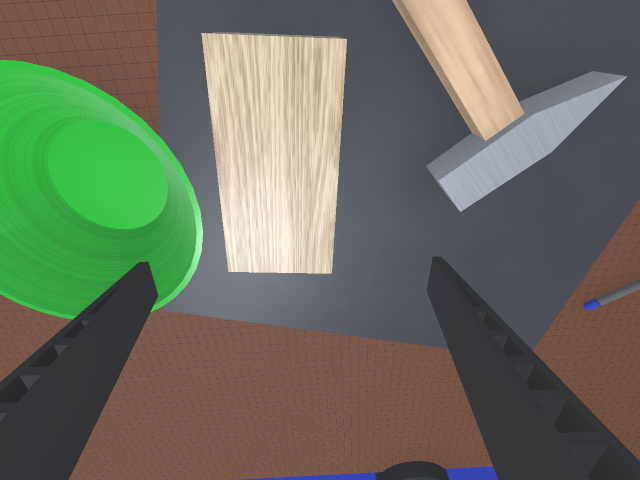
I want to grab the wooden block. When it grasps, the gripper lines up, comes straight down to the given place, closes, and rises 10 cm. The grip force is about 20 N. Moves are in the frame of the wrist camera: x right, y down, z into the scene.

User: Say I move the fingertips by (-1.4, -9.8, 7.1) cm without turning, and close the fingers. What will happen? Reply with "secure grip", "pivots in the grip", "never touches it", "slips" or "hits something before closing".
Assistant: secure grip

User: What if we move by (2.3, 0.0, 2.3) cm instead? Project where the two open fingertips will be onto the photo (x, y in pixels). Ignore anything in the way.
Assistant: (235, 273) and (468, 268)

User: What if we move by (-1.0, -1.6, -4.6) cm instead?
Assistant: (8, 228) and (448, 221)

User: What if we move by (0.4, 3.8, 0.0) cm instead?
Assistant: (165, 390) and (441, 384)
